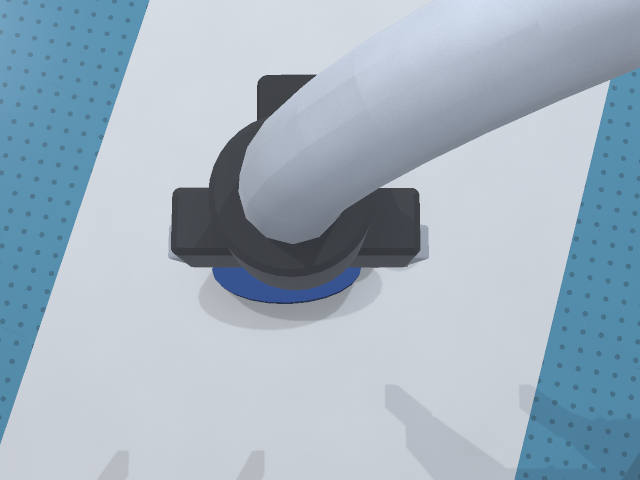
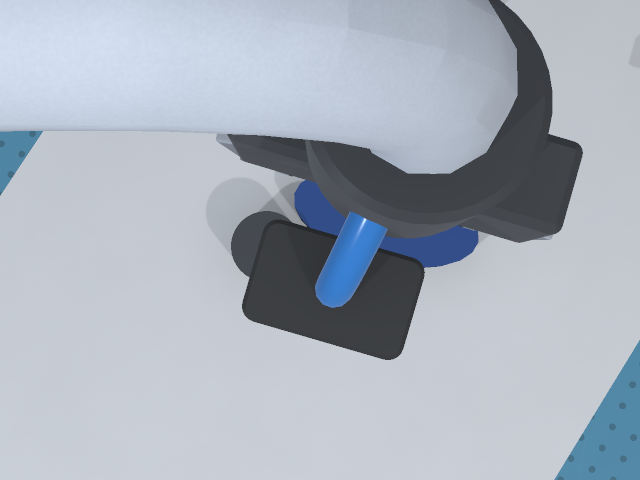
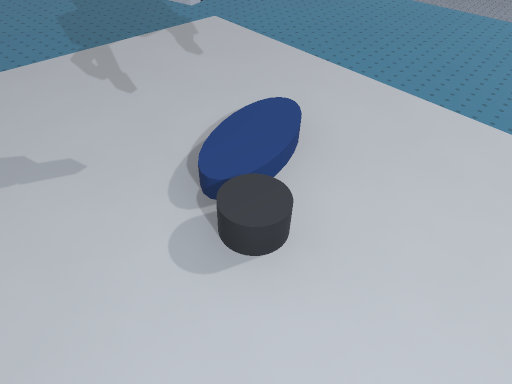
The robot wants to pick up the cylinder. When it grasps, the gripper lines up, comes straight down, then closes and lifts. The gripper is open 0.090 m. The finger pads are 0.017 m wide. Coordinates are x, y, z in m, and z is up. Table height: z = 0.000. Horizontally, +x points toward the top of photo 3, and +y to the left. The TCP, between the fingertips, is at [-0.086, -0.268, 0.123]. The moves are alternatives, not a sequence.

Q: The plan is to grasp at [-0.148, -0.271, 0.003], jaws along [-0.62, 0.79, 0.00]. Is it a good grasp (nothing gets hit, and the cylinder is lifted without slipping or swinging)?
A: Yes

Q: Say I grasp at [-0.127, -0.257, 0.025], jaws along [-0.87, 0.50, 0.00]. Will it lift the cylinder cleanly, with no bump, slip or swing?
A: No

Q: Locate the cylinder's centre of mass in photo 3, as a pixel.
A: [254, 213]

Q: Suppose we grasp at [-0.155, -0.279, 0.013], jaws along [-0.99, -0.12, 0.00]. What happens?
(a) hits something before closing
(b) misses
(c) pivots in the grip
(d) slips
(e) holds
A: a

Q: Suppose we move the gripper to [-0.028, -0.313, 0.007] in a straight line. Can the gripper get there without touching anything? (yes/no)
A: no

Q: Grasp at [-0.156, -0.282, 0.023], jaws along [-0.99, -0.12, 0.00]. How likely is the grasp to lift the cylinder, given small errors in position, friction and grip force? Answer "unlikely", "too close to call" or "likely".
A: too close to call

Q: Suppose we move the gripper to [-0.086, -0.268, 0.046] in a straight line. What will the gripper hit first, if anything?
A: Nothing
